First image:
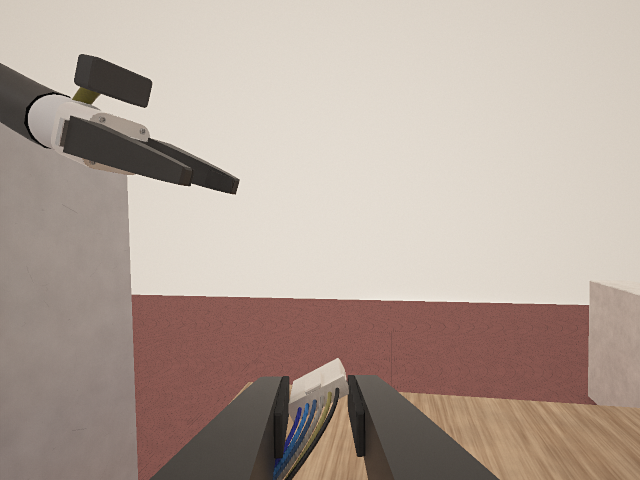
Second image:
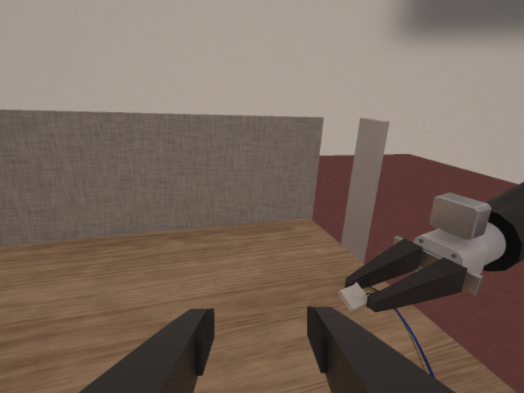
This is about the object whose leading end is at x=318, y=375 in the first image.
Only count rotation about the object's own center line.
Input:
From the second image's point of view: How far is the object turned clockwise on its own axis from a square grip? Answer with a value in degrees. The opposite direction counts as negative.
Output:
27.0

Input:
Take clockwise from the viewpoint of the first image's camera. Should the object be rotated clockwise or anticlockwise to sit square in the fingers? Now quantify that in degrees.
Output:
27.0° clockwise
